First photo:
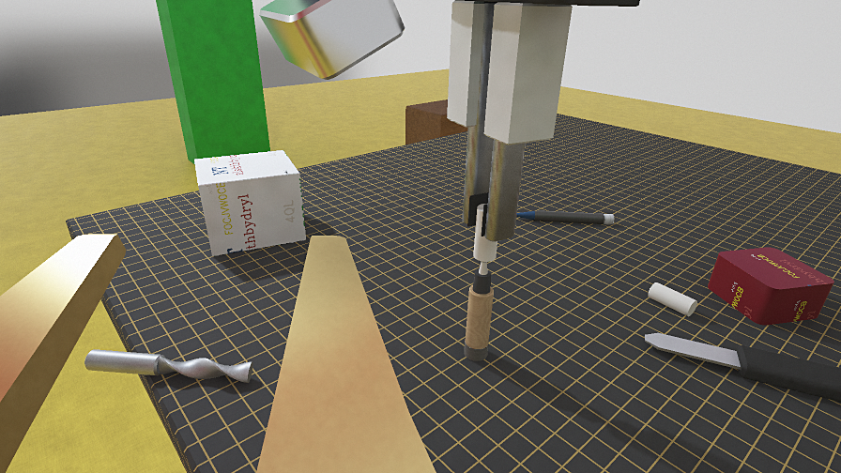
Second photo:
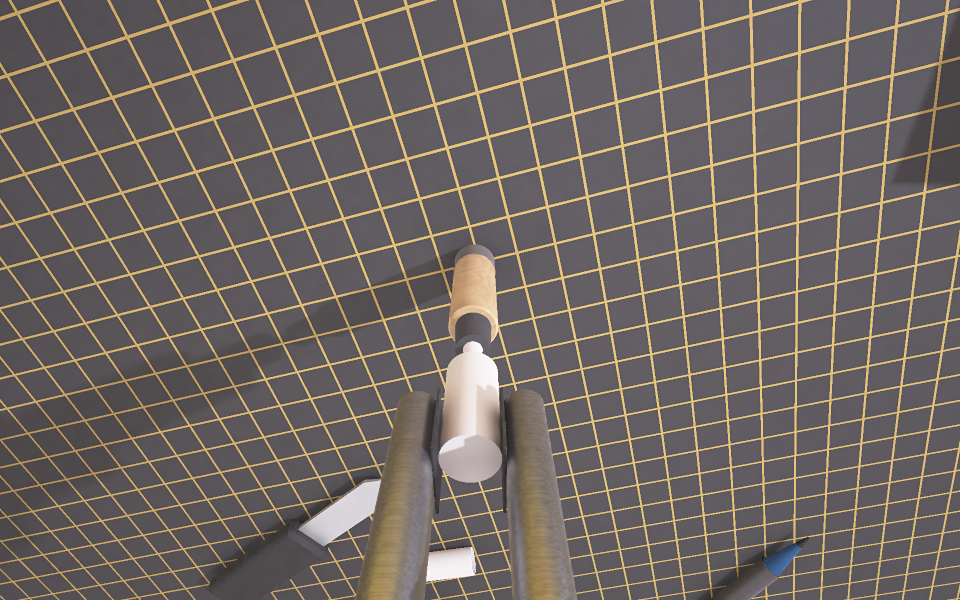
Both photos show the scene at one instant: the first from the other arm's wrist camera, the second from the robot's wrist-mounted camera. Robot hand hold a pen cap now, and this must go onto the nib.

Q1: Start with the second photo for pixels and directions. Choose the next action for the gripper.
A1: It's lined up and straight, so guide it straight on.
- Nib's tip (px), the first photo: (484, 261)
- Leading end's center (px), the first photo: (484, 256)
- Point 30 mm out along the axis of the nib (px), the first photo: (488, 213)
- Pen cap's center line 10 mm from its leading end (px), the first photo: (486, 240)
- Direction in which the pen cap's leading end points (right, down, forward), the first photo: [-0.02, 0.89, 0.45]
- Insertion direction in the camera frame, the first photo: [-0.02, 0.89, 0.45]
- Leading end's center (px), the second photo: (472, 372)
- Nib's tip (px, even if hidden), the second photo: (472, 366)
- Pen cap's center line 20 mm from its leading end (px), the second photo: (471, 425)
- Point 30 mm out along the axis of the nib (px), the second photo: (470, 448)
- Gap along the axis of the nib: 2.9 mm
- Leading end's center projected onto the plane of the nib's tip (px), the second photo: (472, 366)
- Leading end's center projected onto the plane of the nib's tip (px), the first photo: (484, 261)
